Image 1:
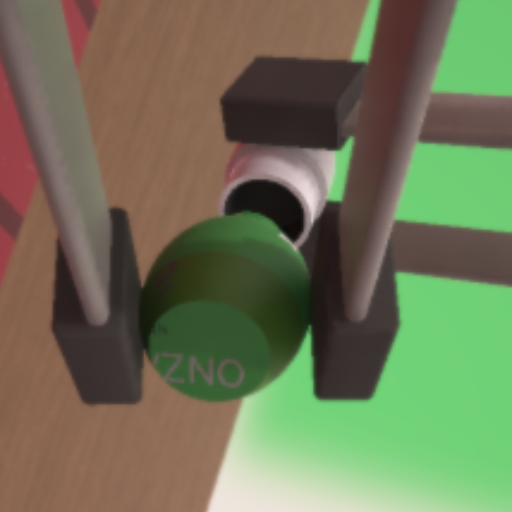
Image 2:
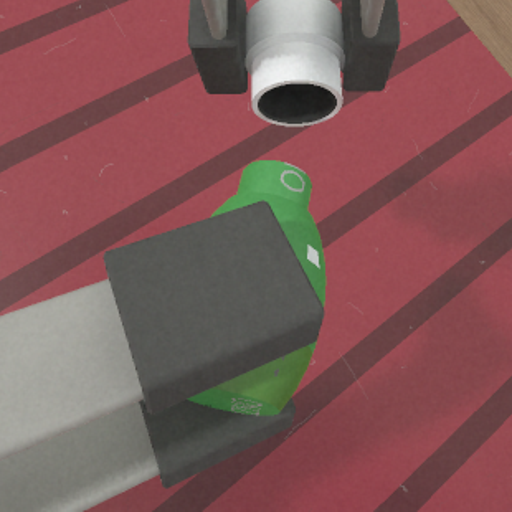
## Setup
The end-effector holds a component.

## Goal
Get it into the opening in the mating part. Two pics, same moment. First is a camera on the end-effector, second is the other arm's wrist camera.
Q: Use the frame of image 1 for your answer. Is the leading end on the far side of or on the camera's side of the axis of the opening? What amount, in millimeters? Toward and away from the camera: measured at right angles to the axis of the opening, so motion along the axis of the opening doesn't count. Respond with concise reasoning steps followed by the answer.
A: Image 1: leading end at [249, 247], opening at [264, 216]
Image 2: leading end at [277, 177], opening at [297, 104]
Let g be the gap along the axis, d the offset away from image 1's camera, and s the offset to the right in image 1
s ≈ -0.7 mm
In image 1 it looks 6.4 mm out along the axis: 0.57 g + 0.82 d = 6.4
In image 2 it looks 14.7 mm out along the axis: 0.86 g + 0.21 d - 0.46 s = 14.7
Solving: g = 17.8 mm, d = -4.6 mm
Answer: camera's side, 4.6 mm

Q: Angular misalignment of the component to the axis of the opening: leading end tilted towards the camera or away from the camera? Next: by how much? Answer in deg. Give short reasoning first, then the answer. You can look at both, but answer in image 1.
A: Leading end at [249, 247]
30 mm back along its center line: [222, 317]
If it were straight, that would be at [210, 349]
The difference has a component of 30.8 px towards the camera
At about 4.41 px/mm, that's 30.8 / 4.41 = 7.0 mm
Its tail end leans asin(7.0 / 30) = 13° that way, so its leading end points away from the camera
Answer: away, 13°
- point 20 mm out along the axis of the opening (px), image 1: [243, 273]
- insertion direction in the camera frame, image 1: [0.22, -0.72, 0.65]
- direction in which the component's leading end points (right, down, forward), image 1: [0.14, -0.57, 0.81]
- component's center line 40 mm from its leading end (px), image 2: [230, 387]
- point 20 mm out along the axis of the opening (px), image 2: [300, 189]
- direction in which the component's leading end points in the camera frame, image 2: [0.16, -0.80, 0.57]
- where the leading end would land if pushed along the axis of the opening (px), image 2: [276, 102]
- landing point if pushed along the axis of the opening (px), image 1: [268, 197]

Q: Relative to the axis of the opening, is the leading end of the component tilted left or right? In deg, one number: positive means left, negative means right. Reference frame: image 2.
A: -12

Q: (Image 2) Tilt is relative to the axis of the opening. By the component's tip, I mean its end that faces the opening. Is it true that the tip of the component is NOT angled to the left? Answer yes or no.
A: yes

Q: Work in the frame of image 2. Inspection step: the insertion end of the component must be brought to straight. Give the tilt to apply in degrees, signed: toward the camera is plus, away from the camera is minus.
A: 6°

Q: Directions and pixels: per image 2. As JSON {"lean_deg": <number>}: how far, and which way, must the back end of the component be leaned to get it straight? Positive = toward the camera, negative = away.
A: {"lean_deg": -6}
